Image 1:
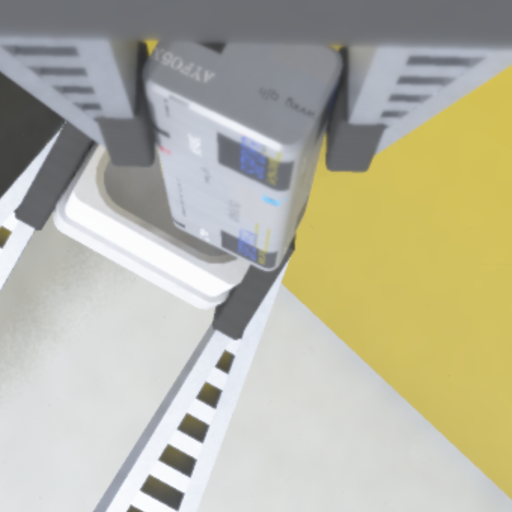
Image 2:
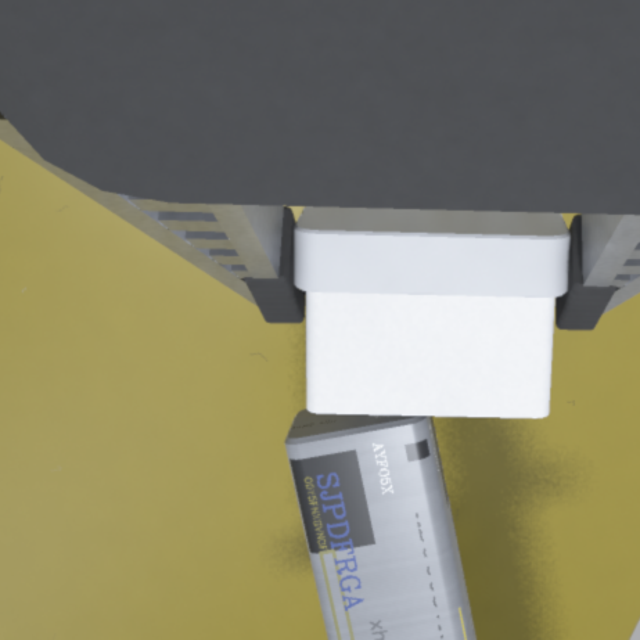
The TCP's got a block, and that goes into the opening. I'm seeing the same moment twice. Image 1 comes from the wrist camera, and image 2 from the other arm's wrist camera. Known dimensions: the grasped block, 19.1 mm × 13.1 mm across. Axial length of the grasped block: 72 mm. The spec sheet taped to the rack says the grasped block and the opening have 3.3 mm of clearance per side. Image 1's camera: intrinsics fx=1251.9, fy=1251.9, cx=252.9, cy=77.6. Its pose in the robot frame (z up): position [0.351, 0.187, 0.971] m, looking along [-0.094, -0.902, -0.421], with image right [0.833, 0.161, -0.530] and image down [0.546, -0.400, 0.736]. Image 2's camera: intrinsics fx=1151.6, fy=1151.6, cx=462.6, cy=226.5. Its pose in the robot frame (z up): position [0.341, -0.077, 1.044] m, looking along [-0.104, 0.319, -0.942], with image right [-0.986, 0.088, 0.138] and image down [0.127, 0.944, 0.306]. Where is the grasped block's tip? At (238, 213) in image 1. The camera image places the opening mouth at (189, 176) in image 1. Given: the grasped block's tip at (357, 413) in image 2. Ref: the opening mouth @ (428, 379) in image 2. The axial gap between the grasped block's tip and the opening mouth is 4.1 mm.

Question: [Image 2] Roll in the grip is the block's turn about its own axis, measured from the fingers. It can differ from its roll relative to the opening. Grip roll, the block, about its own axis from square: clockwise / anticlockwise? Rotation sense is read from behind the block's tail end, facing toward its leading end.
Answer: clockwise
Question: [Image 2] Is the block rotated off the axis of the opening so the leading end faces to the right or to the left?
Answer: left
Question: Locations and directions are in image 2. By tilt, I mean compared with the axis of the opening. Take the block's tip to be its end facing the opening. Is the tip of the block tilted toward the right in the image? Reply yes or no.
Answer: no
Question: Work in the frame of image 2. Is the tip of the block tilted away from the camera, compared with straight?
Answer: Yes
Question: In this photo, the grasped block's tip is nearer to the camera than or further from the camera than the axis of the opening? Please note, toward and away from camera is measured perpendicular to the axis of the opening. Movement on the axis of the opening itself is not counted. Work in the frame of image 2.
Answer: nearer
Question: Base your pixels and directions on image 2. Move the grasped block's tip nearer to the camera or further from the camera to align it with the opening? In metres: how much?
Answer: further, 0.002 m
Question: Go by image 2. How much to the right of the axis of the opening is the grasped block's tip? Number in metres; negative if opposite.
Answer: -0.010
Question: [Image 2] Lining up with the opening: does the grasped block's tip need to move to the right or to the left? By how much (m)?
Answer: right, 0.010 m
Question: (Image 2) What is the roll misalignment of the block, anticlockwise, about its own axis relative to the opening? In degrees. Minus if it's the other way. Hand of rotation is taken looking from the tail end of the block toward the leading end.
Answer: 0.6
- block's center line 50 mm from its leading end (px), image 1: (241, 125)
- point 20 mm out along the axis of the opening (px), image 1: (214, 150)
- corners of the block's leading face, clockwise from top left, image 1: (206, 157), (304, 205), (272, 271), (172, 221)
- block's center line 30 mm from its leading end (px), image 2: (399, 614)
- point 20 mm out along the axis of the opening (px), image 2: (425, 513)
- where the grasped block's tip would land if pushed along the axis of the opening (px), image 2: (357, 384)
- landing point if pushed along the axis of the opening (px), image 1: (233, 217)
